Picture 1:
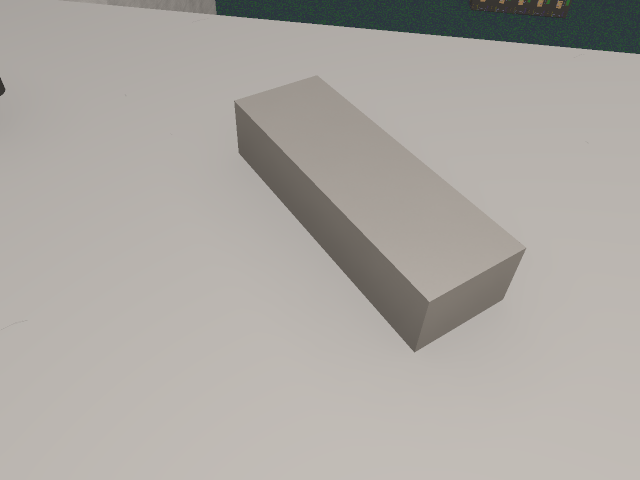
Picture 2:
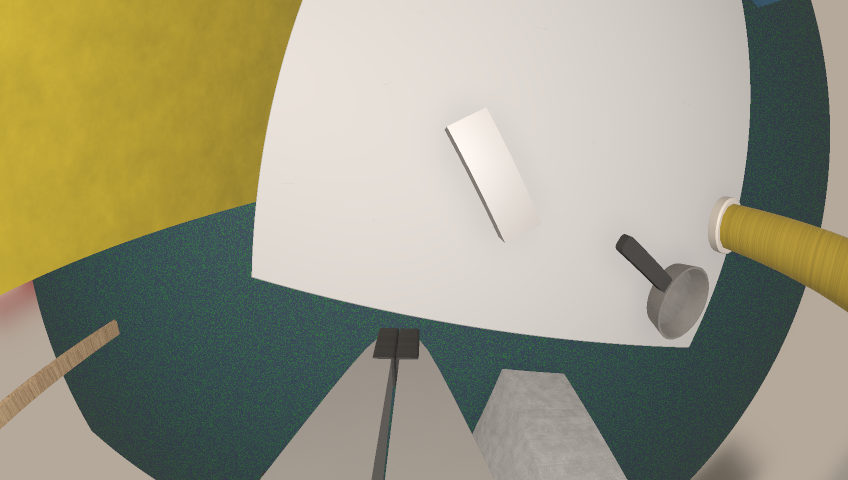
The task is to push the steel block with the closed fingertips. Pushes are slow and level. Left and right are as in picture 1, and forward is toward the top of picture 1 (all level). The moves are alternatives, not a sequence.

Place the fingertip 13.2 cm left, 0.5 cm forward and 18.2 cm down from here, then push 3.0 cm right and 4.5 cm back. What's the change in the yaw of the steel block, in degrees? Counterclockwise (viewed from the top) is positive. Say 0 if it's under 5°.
0

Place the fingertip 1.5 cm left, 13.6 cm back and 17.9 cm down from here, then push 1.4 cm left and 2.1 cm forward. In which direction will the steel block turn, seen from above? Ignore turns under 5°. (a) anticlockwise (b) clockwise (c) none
c

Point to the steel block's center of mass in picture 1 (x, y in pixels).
[358, 192]
